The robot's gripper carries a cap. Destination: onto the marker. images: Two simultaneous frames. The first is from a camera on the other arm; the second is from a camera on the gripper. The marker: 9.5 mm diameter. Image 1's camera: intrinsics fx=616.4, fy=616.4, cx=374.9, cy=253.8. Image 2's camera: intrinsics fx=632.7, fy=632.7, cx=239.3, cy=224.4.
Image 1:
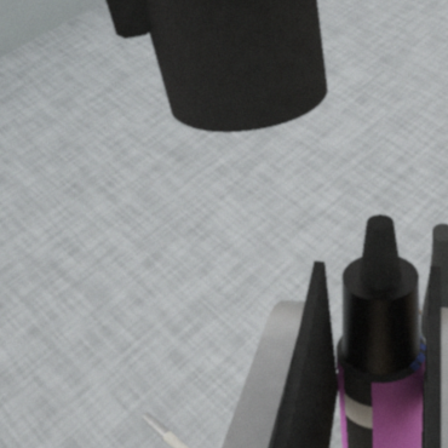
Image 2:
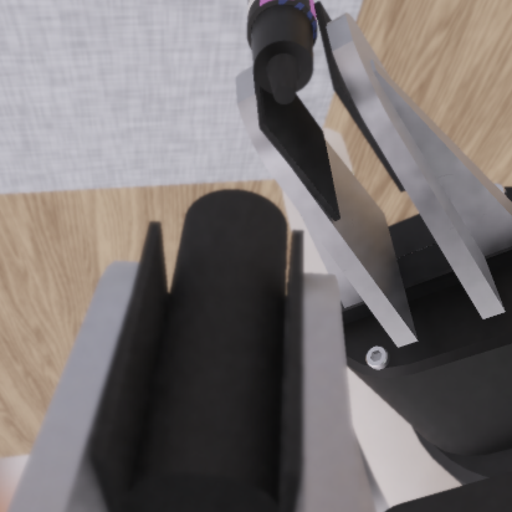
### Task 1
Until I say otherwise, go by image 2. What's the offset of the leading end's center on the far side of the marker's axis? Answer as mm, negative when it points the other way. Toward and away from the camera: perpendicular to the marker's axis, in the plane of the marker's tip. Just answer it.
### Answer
10.0

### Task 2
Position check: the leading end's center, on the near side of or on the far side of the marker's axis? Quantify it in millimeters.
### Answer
10.0 mm to the far side

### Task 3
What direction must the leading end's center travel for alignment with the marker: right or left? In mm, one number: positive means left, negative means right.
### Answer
-6.1

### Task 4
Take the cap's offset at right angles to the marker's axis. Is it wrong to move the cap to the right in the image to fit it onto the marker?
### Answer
No

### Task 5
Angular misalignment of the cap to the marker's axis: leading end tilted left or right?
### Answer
Right

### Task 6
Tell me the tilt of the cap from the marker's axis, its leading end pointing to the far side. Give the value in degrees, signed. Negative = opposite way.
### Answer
-2

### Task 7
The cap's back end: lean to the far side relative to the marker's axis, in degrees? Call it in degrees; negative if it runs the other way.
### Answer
2

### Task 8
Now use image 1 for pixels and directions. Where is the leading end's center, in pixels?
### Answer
(250, 100)

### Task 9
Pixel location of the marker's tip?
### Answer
(380, 221)

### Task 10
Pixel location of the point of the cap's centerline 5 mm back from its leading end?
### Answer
(239, 40)

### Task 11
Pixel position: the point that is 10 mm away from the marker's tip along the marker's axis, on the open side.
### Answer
(379, 133)

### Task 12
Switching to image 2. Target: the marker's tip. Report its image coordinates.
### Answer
(284, 95)

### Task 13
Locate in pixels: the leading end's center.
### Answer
(235, 226)

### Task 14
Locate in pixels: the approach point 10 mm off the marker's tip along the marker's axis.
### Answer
(286, 137)

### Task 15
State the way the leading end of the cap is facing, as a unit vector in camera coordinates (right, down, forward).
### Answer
[0.08, -0.69, 0.72]

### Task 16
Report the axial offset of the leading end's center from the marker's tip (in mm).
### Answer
15.1

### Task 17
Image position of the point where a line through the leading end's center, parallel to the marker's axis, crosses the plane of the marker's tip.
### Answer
(239, 156)

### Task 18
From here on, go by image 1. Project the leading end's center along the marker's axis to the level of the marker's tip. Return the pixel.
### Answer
(270, 246)

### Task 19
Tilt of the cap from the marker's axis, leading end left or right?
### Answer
Right

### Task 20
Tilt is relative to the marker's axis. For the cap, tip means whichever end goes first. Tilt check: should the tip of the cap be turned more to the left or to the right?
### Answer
left

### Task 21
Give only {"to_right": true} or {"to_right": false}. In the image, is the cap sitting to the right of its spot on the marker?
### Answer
{"to_right": false}

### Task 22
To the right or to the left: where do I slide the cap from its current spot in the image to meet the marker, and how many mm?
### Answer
To the right, 11.3 mm
